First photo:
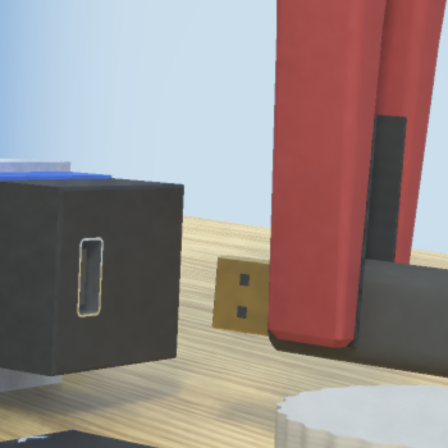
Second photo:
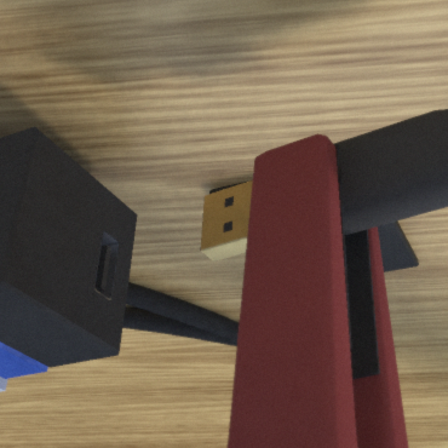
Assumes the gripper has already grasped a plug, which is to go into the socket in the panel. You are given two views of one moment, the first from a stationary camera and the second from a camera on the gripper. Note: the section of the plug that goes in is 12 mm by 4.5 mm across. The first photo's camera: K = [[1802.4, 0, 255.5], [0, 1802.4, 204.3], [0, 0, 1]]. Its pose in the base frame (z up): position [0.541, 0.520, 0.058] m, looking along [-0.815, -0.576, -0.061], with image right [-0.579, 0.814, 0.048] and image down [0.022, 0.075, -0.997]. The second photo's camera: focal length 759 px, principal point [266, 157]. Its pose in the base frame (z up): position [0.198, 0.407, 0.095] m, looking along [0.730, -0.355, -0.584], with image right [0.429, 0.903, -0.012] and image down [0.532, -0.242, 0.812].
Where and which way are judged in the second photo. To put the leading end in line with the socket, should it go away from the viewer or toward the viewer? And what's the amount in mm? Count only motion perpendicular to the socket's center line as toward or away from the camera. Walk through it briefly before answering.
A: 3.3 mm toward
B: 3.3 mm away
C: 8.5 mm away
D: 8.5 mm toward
The second photo: leading end at [208, 228], socket at [106, 264]
The first photo: leading end at [221, 291], socket at [90, 277]
Let g be the gap along the axis, d the offset away from the second photo's camera, and s the offset downward in the second photo
s ≈ -2.3 mm
In the second photo it looks 19.0 mm out along the axis: 0.83 g + 0.56 d + 0.01 s = 19.0
In the first photo it looks 21.7 mm out along the axis: 0.76 g - 0.48 d - 0.43 s = 21.7
Solving: g = 25.2 mm, d = -3.3 mm
So: B
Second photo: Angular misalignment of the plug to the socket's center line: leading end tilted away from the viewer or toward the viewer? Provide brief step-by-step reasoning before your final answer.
If it were straight, the plug would be seen about 64° from end-on
It's seen about 61° from end-on
Its back end leans 64 - 61 = 3° toward the viewer, so its leading end points away from the viewer
So: Away
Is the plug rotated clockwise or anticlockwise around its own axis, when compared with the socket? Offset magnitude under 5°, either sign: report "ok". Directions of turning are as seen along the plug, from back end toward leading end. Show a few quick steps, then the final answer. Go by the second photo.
Across its leading end, its midline runs from [206, 257] to [210, 201]
Matched to the socket, that would run from [207, 257] to [209, 200]
So it's rolled about 2° clockwise
So: ok
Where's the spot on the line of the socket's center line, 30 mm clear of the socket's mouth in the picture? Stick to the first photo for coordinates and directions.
[231, 295]
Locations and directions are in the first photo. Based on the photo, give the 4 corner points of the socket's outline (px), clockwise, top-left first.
[81, 240], [101, 239], [98, 312], [78, 315]
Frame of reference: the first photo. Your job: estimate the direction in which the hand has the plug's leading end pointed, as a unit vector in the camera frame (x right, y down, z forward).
[-0.85, -0.09, 0.52]
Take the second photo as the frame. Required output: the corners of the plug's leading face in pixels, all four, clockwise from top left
[203, 195], [216, 207], [213, 262], [199, 251]
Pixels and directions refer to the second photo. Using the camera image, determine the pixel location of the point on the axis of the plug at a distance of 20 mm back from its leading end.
[306, 198]
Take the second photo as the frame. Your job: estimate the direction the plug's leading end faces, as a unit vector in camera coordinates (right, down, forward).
[-0.87, 0.29, 0.39]
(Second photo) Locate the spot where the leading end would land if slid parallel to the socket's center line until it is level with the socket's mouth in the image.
[95, 255]
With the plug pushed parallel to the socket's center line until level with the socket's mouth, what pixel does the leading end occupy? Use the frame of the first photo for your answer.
[105, 276]
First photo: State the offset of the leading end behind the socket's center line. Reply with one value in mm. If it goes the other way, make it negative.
3.9
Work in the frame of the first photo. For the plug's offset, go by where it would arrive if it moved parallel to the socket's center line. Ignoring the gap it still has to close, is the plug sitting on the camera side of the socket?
No
